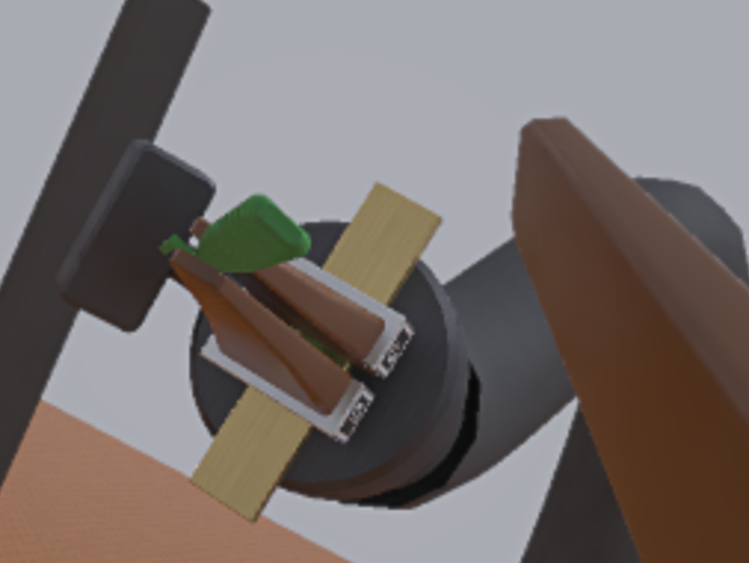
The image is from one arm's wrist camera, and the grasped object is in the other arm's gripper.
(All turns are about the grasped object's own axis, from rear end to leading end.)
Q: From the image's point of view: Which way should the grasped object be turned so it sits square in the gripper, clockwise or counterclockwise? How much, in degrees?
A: 10.4° counterclockwise
